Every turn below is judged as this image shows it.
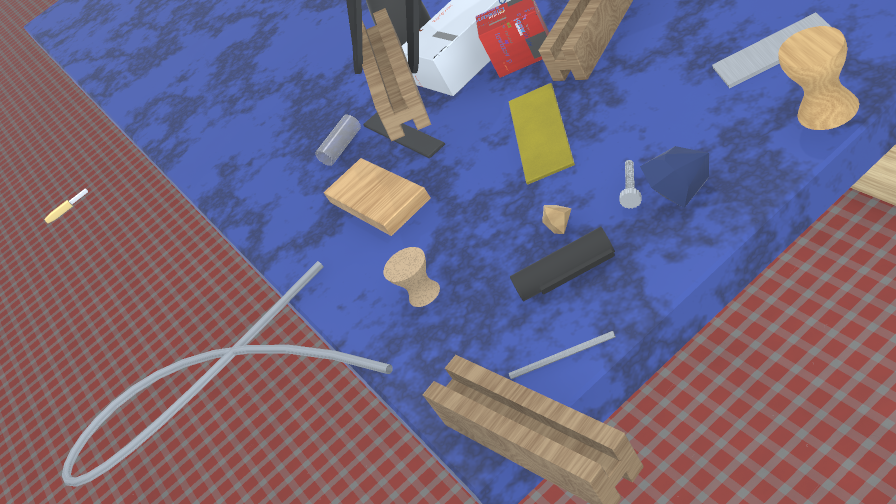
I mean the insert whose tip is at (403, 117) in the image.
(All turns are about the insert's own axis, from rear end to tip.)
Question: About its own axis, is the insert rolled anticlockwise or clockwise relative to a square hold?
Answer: Anticlockwise
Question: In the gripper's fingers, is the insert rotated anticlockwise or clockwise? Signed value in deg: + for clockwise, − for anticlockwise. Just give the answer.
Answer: -26
